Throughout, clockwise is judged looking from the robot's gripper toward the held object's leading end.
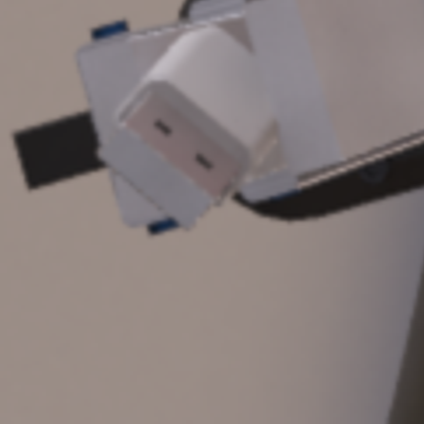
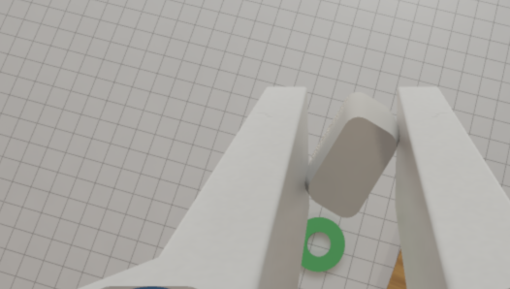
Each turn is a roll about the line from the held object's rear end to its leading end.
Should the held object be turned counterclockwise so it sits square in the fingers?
Yes
